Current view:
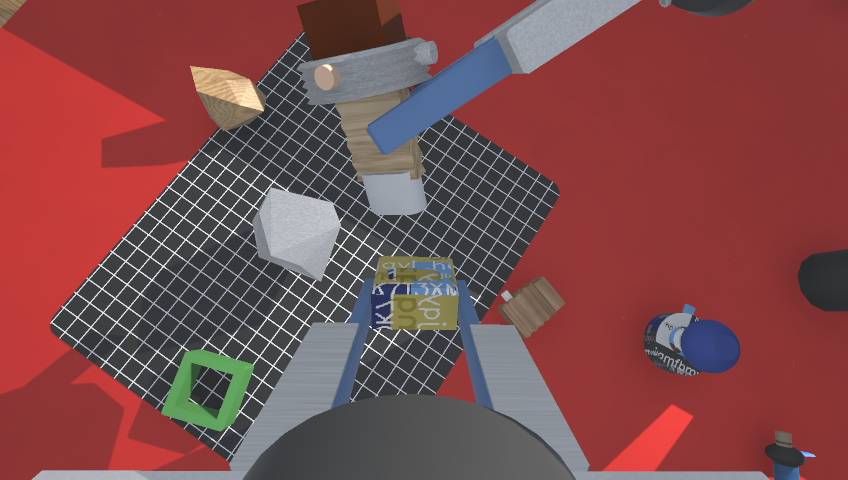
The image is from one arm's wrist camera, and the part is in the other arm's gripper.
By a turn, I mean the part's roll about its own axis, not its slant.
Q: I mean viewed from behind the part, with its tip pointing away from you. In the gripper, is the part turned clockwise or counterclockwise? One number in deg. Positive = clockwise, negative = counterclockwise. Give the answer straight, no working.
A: 29
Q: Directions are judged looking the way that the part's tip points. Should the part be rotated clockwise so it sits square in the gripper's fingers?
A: no
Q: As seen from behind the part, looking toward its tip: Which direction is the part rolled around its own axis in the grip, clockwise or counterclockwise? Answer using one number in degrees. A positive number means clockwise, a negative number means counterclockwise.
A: 29
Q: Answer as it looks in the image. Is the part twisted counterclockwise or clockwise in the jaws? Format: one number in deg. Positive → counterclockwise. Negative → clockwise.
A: -29
